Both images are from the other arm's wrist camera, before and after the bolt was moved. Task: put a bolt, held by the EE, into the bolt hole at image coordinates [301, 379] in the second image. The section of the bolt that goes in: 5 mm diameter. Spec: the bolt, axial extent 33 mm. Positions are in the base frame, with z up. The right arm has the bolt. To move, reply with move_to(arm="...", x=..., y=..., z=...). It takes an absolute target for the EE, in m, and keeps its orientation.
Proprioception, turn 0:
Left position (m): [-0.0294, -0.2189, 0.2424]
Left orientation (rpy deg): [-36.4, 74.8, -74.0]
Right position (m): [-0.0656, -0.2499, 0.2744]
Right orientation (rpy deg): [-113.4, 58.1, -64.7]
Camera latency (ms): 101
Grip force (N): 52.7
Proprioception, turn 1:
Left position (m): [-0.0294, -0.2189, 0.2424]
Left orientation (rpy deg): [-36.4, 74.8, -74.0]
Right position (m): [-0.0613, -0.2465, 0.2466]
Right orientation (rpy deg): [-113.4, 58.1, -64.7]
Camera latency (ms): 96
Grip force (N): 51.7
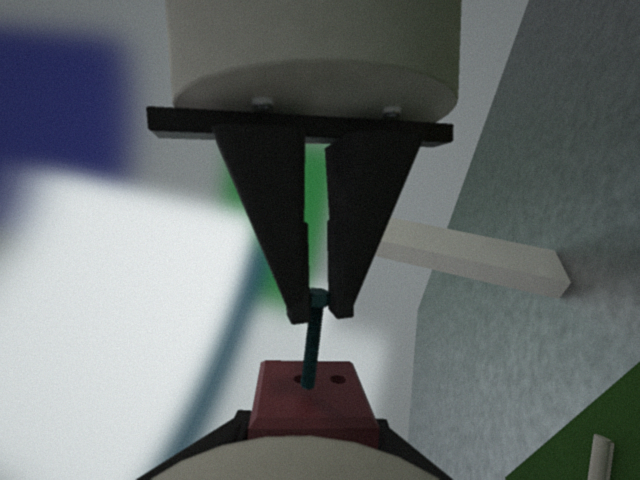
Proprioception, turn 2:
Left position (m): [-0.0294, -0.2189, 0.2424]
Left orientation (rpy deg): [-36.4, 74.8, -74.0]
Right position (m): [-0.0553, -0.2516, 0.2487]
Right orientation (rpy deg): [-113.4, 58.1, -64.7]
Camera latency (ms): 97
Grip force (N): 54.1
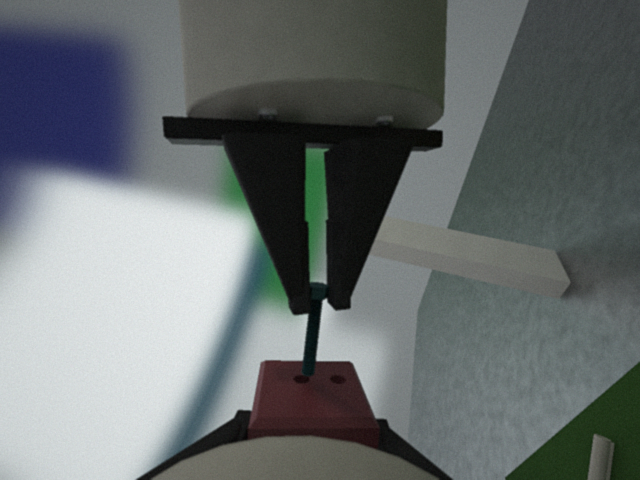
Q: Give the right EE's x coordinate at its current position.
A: -0.0553

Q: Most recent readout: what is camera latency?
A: 97 ms
